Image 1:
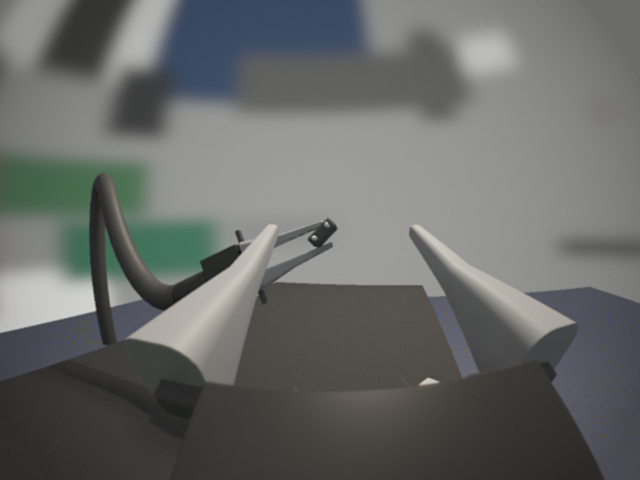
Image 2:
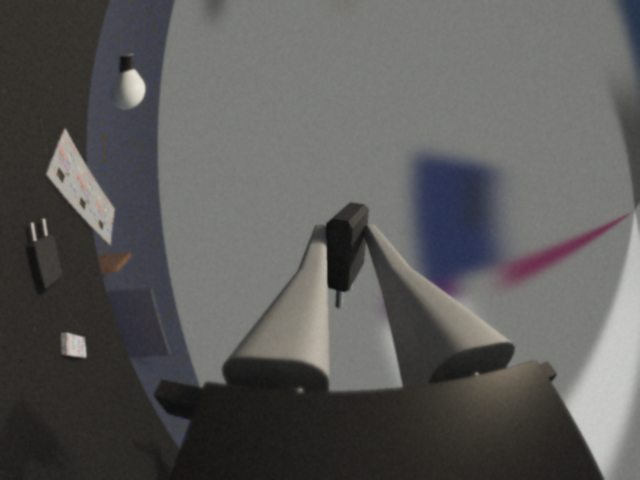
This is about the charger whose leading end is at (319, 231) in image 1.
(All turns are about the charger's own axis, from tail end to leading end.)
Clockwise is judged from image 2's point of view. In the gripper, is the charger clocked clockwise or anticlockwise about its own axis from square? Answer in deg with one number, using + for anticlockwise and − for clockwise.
-23.3
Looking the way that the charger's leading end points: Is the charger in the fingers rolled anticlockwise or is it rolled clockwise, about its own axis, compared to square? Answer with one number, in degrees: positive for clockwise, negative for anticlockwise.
23.3
